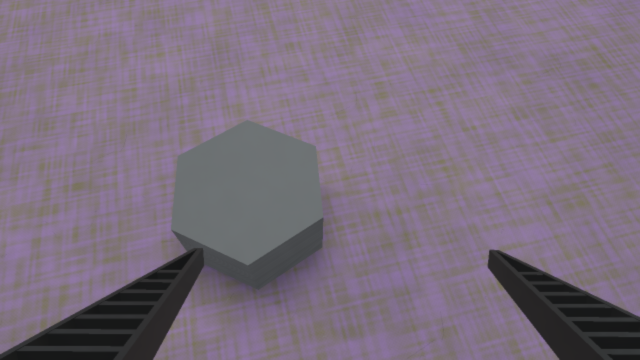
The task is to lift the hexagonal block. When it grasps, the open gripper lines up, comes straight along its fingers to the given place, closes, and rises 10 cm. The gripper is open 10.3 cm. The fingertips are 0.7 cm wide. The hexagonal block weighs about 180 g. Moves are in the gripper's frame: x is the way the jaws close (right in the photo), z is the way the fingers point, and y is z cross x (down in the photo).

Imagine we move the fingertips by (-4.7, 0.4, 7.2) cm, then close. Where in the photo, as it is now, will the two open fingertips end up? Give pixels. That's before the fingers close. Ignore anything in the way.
(150, 205) and (345, 206)

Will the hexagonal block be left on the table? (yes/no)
no
